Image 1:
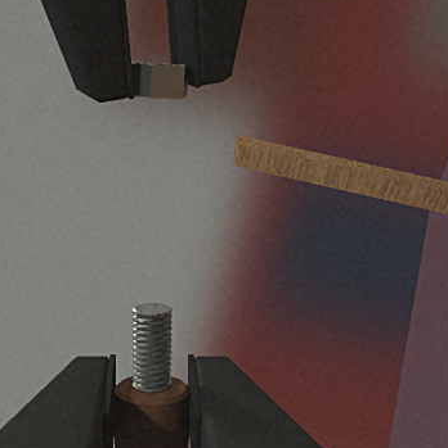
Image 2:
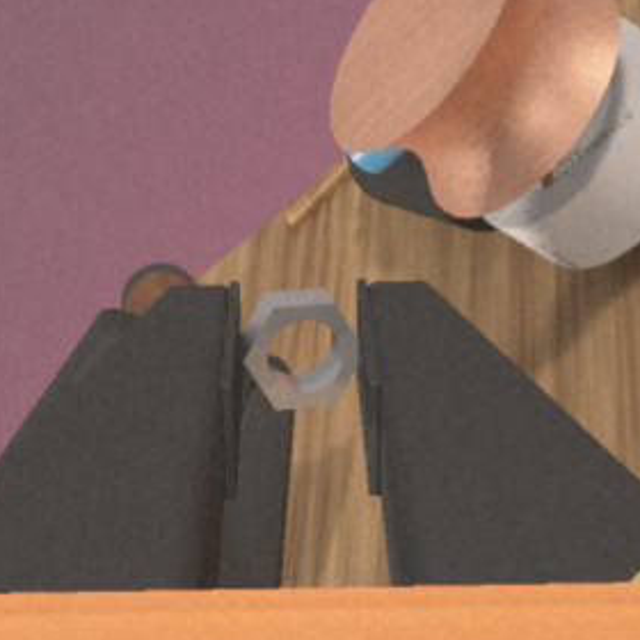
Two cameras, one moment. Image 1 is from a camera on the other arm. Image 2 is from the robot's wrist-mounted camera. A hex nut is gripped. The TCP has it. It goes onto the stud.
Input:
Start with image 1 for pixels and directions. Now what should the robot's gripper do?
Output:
Tilt the hex nut's back end 2 degrees to the left, pivoting on its leading end. Shift the hex nut 22.4 mm toward the viewer. Then guide it straight on.
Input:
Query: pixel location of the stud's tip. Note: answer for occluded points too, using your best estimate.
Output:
[152, 308]
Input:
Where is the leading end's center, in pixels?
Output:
[155, 96]
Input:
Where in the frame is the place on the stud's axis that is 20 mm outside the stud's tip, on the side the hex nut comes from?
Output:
[153, 172]
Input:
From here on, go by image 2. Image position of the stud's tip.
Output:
[190, 443]
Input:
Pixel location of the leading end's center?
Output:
[295, 339]
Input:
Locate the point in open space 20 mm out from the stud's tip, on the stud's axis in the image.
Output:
[205, 514]
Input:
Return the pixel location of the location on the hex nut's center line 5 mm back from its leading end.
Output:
[305, 356]
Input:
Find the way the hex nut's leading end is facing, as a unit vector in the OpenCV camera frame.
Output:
[-0.17, -0.25, 0.95]
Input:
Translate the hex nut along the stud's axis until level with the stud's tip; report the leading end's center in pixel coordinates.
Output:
[258, 261]
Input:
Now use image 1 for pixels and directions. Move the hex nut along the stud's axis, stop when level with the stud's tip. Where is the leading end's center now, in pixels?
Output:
[154, 270]
